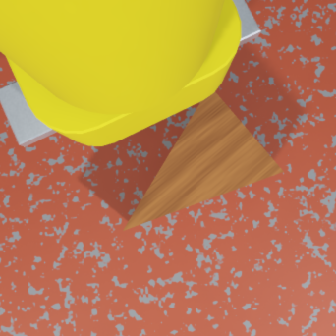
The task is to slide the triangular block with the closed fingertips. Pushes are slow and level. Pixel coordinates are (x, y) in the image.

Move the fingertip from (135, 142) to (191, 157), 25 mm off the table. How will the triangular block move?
It slides along with almost no turn.
